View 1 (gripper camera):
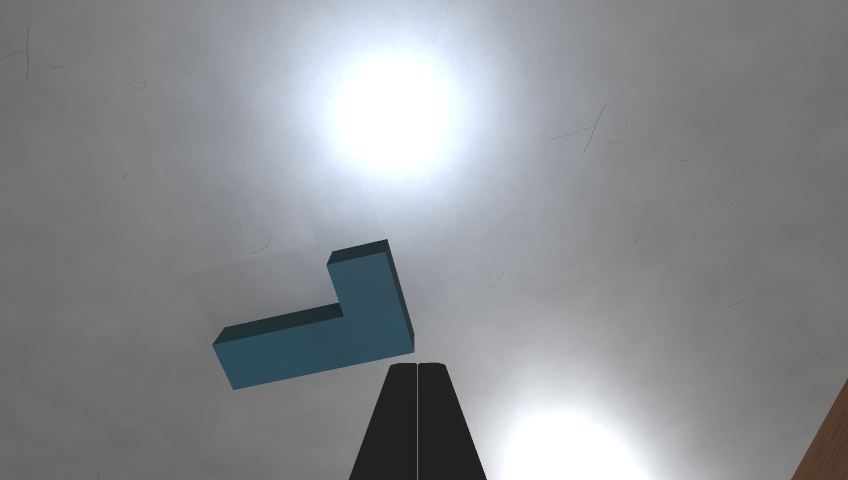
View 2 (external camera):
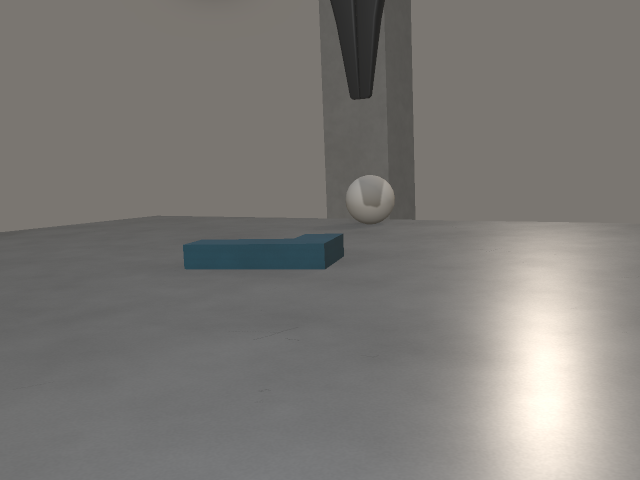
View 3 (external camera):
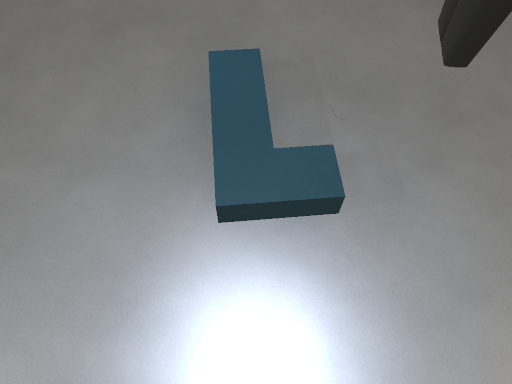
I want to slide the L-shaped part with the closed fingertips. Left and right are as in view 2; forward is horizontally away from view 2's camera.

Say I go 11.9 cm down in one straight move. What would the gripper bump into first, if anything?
The table
